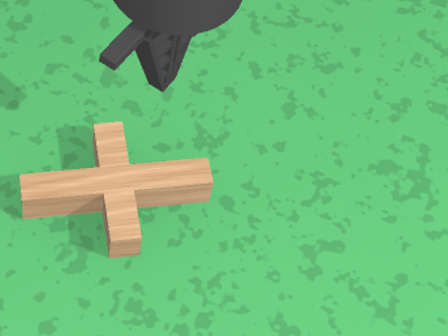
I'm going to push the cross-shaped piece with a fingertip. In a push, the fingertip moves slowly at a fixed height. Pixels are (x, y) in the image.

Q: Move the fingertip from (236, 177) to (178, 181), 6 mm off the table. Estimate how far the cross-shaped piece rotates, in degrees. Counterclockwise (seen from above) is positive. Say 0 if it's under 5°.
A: 0
